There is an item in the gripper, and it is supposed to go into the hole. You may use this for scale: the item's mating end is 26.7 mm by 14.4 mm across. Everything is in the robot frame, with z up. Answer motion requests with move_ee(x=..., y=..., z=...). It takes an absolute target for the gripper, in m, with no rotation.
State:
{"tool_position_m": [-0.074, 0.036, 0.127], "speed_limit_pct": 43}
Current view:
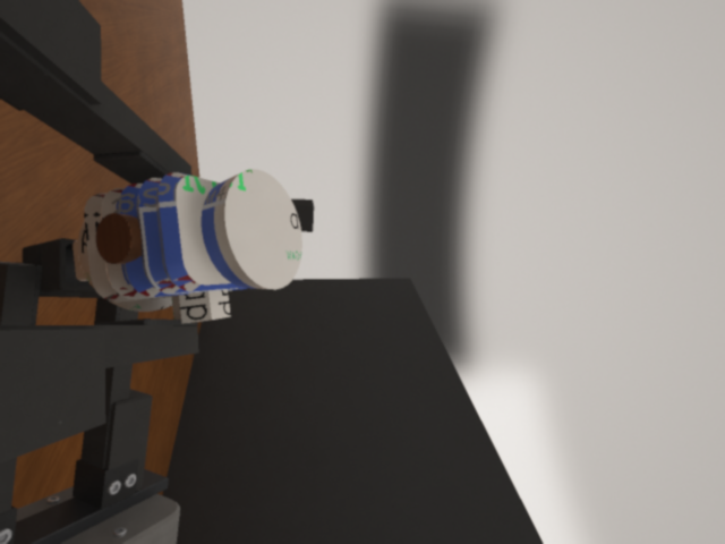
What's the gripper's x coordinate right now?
-0.074
